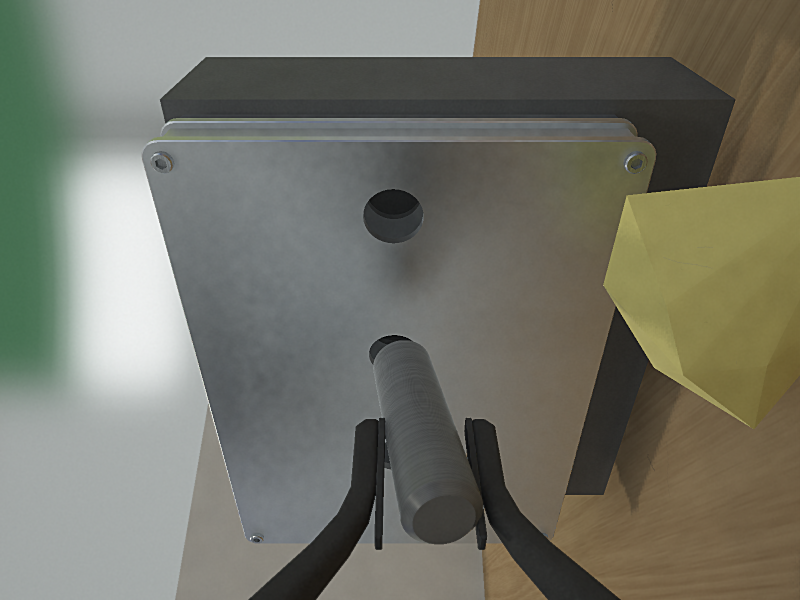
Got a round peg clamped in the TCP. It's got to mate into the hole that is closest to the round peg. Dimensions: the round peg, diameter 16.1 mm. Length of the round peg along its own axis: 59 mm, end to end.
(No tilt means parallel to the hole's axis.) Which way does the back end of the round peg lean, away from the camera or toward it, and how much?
Toward the camera, 12 degrees.

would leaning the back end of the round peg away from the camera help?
yes

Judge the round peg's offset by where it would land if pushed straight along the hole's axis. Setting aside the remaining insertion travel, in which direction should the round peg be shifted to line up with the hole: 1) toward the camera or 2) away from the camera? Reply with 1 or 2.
2

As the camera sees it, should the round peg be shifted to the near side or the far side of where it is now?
the far side

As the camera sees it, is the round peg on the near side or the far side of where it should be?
the near side

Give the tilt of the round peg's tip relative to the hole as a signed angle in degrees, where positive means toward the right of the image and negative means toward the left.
-8°

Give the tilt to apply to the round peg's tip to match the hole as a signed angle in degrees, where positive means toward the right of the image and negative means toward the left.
+8°

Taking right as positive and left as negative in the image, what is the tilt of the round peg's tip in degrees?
-8°

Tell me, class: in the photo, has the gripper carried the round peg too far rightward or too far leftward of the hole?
It has carried it too far rightward.

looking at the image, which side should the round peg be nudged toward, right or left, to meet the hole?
left

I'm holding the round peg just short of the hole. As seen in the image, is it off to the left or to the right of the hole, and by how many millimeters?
To the right, 2 mm
